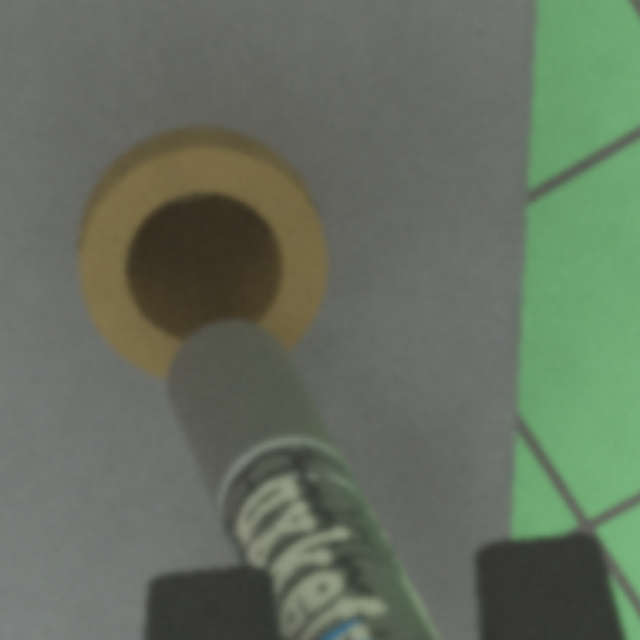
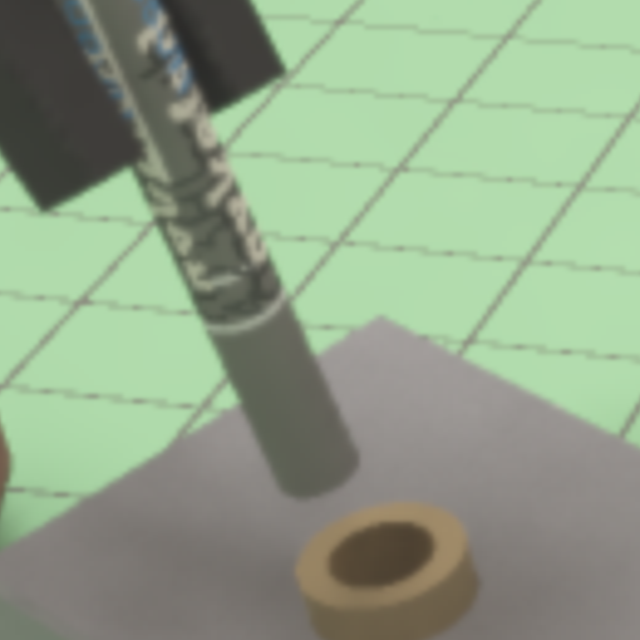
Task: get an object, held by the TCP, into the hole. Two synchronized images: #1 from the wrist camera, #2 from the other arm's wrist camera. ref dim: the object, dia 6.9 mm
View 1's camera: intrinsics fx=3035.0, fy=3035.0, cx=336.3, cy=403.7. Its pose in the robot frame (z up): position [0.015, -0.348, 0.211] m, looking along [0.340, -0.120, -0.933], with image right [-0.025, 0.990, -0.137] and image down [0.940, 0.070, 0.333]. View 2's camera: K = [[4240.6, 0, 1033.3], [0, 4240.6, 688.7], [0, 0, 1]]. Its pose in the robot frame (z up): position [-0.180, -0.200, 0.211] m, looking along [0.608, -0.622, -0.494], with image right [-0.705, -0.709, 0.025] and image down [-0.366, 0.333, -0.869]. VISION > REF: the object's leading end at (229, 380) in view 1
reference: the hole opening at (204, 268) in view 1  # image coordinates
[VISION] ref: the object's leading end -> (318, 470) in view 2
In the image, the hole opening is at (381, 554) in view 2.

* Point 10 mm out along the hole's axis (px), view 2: (351, 453)
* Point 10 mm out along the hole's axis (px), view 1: (214, 325)
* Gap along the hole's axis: 7 mm

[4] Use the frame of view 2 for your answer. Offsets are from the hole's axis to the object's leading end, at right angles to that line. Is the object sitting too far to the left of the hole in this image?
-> Yes

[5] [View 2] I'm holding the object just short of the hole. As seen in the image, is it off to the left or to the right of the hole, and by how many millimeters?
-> To the left, 3 mm
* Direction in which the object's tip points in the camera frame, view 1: [-0.20, -0.36, 0.91]
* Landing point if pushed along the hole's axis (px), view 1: (221, 336)

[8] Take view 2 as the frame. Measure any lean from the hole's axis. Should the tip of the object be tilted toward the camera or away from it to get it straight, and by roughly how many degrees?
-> Toward the camera, 2°
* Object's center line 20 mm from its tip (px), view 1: (300, 529)
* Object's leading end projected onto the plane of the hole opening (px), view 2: (340, 543)
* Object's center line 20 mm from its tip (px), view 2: (228, 272)

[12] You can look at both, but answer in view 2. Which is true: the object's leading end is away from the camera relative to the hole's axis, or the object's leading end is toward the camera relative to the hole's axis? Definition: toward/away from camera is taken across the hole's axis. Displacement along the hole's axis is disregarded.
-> Away

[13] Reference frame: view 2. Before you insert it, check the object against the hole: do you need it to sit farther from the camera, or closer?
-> Closer

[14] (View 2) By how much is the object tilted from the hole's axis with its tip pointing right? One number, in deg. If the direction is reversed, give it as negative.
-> 6

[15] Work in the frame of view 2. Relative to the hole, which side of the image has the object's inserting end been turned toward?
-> Right
